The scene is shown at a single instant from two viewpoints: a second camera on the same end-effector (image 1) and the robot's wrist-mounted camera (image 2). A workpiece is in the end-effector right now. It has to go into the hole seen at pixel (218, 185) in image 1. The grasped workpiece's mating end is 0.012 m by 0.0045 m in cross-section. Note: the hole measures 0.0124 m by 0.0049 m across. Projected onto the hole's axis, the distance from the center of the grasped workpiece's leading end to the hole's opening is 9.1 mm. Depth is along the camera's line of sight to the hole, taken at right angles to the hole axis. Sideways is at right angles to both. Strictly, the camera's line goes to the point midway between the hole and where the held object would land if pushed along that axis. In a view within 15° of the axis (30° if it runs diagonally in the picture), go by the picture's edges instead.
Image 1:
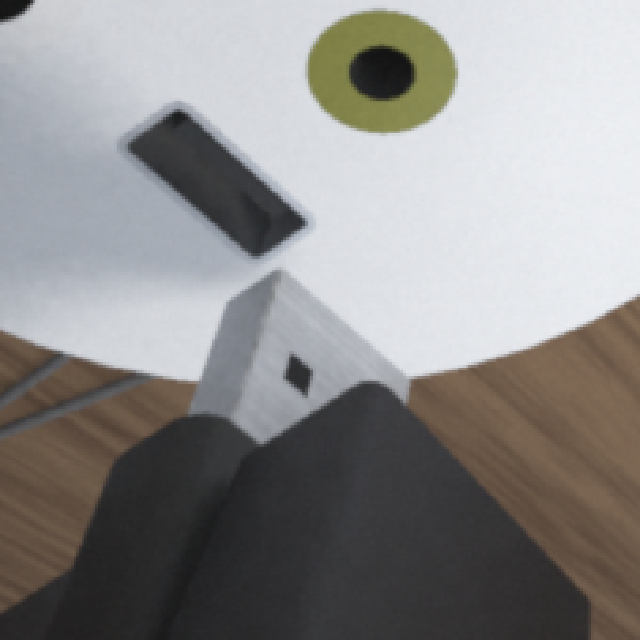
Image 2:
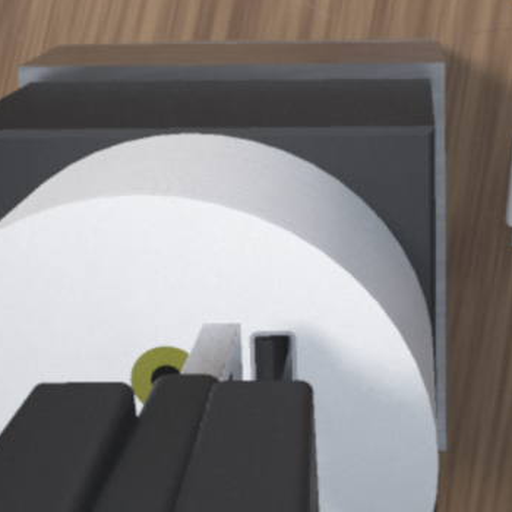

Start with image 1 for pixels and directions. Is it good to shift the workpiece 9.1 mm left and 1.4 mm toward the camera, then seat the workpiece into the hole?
Yes. It's already straight, so go ahead.
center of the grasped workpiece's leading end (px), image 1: [320, 339]
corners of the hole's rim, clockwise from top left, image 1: [123, 145], [179, 105], [310, 223], [255, 260]
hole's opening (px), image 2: [274, 378]
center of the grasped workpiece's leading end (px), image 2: [224, 369]
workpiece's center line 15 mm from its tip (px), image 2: [183, 478]
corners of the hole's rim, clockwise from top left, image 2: [253, 335], [291, 334], [294, 421], [257, 421]
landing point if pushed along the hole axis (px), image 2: [242, 320]
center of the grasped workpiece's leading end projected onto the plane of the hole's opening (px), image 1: [348, 231]
